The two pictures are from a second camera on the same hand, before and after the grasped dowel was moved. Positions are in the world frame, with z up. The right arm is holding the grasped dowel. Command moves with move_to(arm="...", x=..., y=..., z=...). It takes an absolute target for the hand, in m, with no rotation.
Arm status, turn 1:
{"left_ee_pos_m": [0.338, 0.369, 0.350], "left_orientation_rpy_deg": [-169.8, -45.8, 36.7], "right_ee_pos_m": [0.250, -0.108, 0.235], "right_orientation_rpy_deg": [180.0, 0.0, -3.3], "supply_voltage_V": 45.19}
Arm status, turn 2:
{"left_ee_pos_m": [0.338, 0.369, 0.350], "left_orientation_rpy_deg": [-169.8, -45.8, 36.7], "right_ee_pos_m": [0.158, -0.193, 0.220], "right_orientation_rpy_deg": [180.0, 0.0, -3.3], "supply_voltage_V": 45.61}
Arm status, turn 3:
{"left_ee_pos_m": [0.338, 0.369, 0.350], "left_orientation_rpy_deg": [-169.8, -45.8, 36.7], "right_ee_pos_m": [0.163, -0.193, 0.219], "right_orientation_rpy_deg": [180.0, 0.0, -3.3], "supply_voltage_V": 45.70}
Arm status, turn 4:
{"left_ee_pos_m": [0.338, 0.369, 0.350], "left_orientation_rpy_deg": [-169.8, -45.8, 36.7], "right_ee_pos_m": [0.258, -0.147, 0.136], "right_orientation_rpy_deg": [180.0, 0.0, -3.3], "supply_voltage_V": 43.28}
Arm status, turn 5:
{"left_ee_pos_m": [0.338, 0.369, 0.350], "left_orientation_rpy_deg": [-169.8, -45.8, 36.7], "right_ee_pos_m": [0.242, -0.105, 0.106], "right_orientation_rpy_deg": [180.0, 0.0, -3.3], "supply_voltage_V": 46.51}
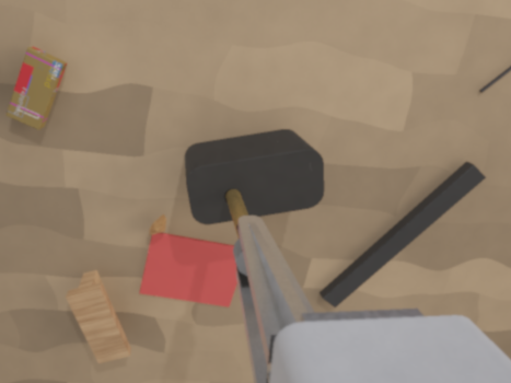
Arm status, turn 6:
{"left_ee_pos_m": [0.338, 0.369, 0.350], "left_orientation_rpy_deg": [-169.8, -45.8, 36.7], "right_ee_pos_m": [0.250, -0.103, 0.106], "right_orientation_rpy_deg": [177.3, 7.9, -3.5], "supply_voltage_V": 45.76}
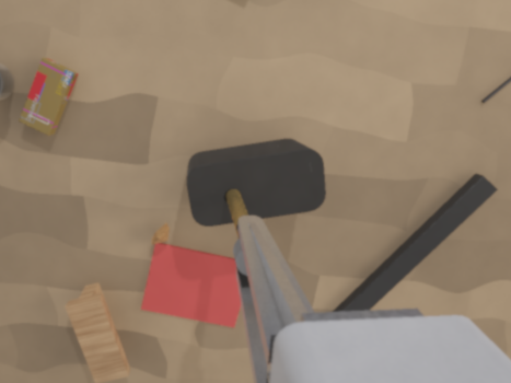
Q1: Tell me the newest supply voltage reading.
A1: 45.76 V

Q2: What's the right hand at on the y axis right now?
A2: -0.103 m

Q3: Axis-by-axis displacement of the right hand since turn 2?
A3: [0.092, 0.090, -0.114]
